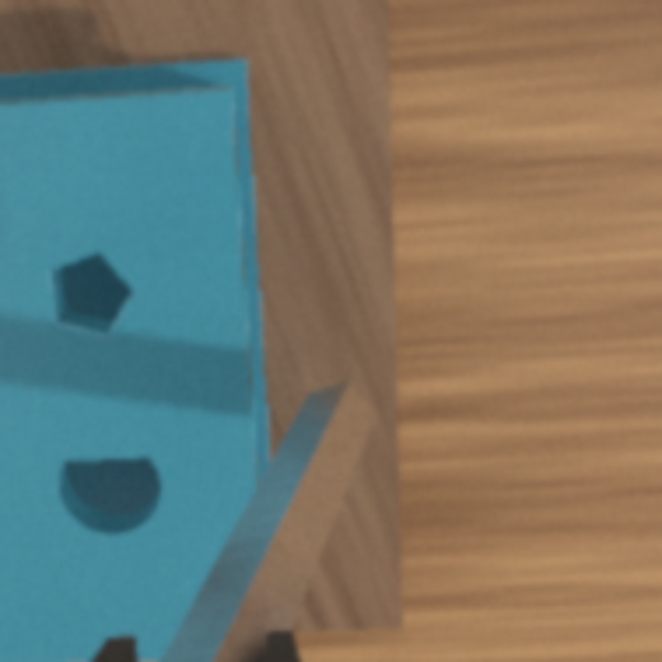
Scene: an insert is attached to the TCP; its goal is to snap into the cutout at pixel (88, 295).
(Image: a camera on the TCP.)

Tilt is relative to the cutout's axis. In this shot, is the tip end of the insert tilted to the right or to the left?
It's tilted to the right.
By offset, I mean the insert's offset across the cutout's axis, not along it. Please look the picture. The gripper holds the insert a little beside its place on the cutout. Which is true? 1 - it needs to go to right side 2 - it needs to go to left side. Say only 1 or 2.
2
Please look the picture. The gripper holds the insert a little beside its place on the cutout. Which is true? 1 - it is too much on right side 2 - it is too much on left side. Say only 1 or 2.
1
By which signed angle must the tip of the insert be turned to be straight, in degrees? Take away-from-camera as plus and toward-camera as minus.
+3.6°
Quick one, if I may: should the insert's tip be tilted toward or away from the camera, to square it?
Away
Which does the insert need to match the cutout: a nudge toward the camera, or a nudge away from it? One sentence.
It needs a nudge toward the camera.
